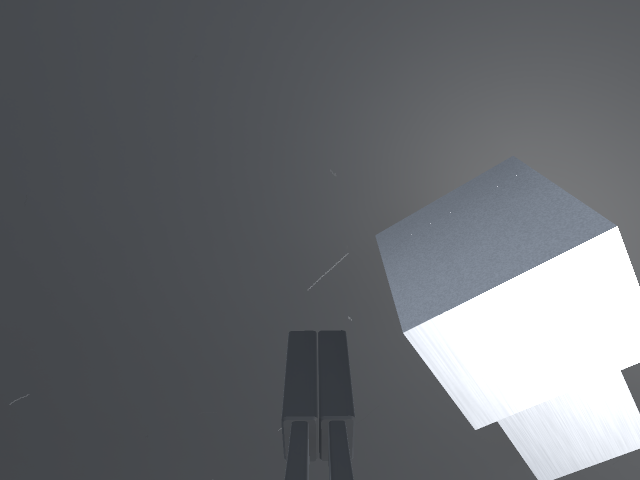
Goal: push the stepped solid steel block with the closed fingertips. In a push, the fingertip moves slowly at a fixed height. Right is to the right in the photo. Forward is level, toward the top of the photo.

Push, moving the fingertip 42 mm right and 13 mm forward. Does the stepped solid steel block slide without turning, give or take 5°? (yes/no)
no

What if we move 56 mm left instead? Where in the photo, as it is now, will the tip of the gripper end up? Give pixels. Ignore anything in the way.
(123, 352)

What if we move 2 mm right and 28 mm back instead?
(323, 417)

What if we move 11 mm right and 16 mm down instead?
(350, 315)

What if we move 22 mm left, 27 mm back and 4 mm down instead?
(250, 403)
